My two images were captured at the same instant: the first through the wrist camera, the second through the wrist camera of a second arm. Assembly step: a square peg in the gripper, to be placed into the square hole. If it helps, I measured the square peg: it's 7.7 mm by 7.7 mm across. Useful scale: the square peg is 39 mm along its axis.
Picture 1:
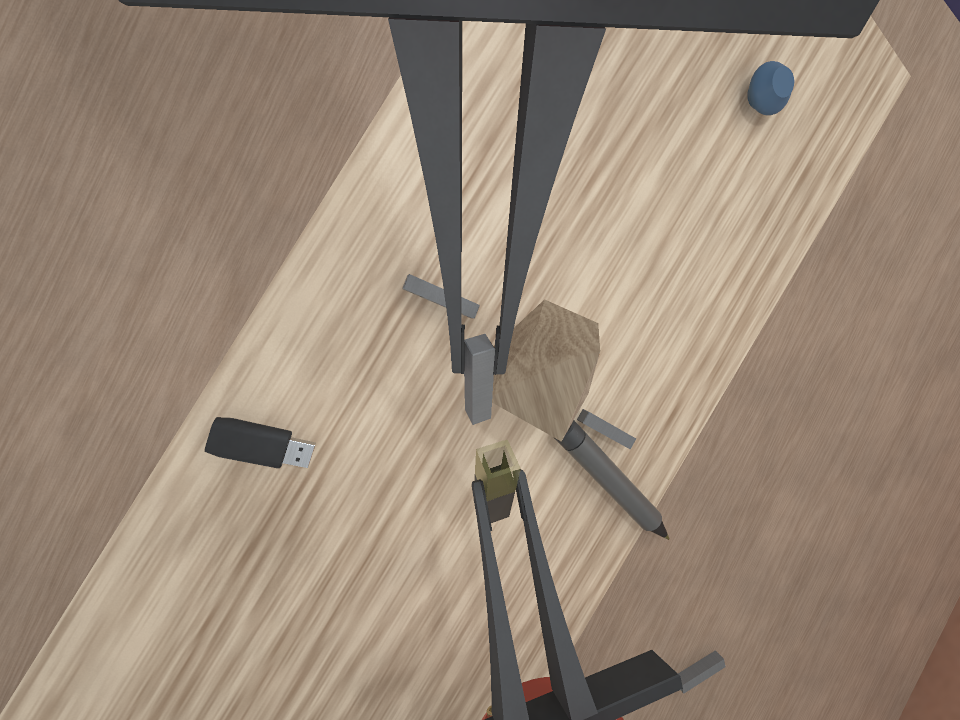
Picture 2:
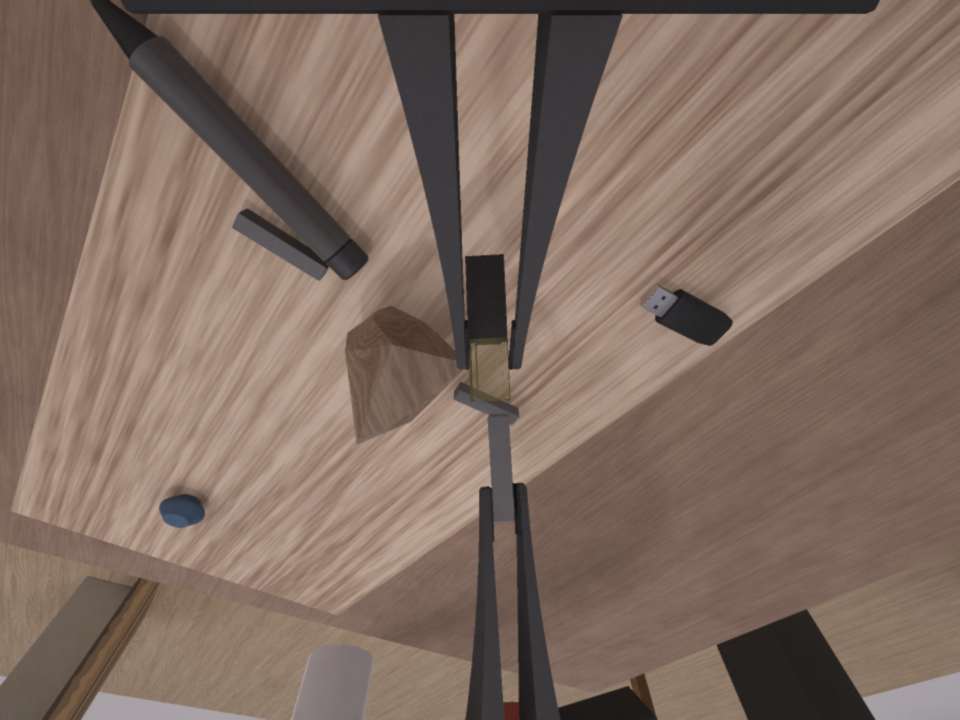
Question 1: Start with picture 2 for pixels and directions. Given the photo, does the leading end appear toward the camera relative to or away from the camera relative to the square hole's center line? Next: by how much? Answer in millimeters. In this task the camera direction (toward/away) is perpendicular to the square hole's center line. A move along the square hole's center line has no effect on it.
away, 17 mm
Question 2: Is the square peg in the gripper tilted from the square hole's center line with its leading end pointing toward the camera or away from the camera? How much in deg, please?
toward, 1°
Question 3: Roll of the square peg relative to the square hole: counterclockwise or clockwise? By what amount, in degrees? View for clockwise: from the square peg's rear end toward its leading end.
counterclockwise, 4°
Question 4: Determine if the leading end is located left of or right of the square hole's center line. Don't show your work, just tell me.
right
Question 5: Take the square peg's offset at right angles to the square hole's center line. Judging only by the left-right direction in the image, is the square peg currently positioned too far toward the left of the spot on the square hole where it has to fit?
No
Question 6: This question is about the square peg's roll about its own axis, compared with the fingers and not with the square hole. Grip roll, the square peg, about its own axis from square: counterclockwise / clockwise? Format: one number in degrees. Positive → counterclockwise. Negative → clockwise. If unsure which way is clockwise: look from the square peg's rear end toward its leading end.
24
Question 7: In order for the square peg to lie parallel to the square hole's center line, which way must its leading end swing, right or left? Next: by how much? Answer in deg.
right, 1°
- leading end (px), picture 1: (477, 414)
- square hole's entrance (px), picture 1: (498, 458)
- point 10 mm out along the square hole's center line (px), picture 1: (500, 445)
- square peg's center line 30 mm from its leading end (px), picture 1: (478, 363)
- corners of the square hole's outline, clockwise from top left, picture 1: (483, 452), (504, 445), (513, 465), (491, 472)
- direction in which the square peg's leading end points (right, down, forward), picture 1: [-0.01, 0.68, 0.74]
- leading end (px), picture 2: (498, 414)
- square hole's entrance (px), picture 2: (490, 400)
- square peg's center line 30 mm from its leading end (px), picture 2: (502, 493)
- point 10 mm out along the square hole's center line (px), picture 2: (492, 429)
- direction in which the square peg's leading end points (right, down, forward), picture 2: [-0.05, -1.00, 0.04]
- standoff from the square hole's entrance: 6 mm
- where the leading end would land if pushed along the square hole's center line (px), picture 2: (497, 398)
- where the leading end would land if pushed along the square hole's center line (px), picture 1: (477, 423)
